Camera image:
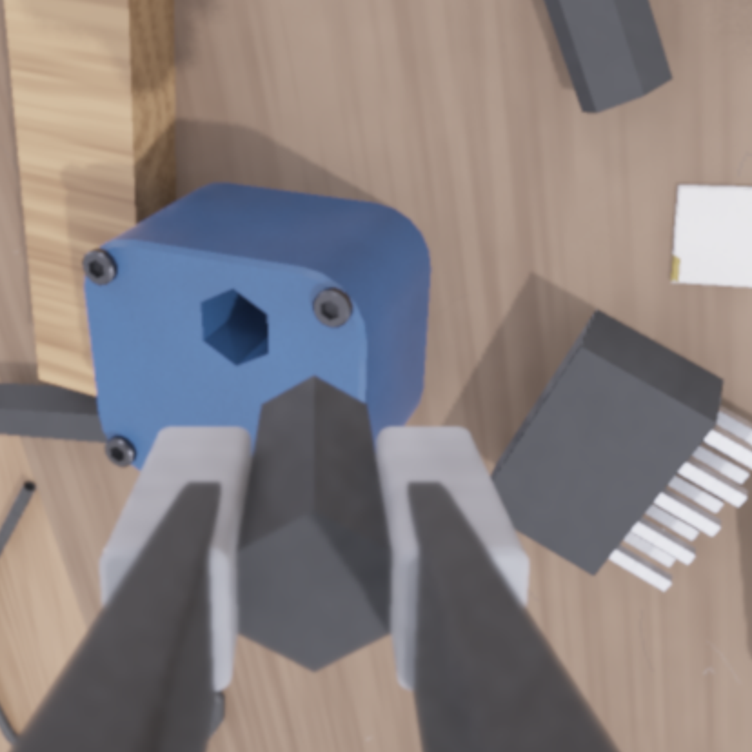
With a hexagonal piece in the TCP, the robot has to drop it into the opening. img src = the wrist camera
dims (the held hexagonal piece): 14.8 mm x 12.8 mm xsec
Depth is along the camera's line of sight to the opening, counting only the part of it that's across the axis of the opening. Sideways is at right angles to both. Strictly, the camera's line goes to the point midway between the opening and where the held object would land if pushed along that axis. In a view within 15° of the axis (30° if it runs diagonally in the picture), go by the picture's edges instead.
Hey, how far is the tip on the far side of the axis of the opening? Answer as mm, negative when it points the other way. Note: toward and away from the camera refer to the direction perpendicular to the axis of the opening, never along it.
-31

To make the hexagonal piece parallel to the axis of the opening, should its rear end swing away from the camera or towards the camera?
away

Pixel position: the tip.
(314, 433)

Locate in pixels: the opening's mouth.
(234, 328)

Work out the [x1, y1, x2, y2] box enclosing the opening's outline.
[200, 289, 268, 364]

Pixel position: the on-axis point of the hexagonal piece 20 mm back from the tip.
(314, 494)

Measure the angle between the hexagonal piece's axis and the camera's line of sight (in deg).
18

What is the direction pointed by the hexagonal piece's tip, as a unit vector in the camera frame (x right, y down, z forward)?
[0.00, -0.29, 0.96]

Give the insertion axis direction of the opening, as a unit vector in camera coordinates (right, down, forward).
[0.39, -0.46, 0.80]

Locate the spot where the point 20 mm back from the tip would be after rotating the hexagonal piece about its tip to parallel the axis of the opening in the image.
(240, 523)

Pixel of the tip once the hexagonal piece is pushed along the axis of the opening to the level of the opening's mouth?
(426, 296)
